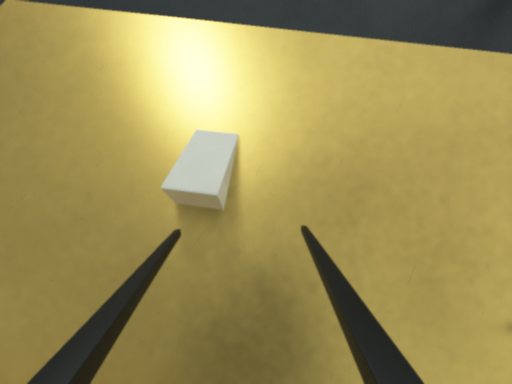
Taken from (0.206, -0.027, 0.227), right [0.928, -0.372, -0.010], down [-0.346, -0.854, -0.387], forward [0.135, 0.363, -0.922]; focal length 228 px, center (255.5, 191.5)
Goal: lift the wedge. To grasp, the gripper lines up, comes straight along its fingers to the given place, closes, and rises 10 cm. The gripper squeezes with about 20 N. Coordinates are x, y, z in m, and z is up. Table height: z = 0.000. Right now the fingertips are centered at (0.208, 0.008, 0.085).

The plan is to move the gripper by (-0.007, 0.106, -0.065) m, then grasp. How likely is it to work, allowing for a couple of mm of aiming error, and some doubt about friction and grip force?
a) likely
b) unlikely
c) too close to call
c
